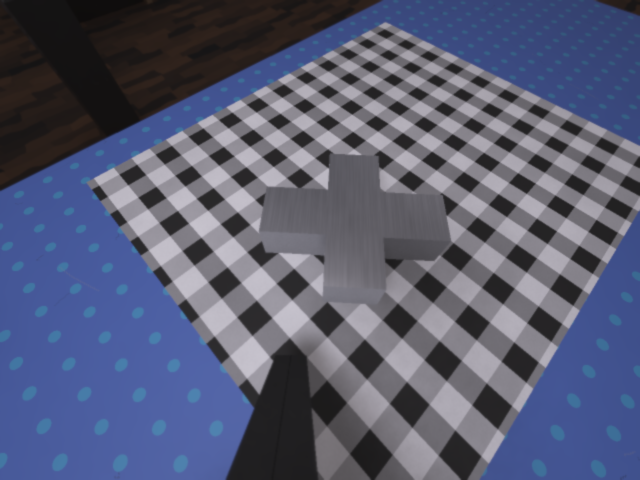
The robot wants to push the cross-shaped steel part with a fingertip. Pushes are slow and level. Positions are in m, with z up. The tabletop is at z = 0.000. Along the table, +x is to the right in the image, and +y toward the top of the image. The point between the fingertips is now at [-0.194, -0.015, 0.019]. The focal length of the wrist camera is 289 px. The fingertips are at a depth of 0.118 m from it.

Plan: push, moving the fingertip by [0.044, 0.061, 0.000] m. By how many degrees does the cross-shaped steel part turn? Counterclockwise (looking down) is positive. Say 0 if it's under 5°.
21
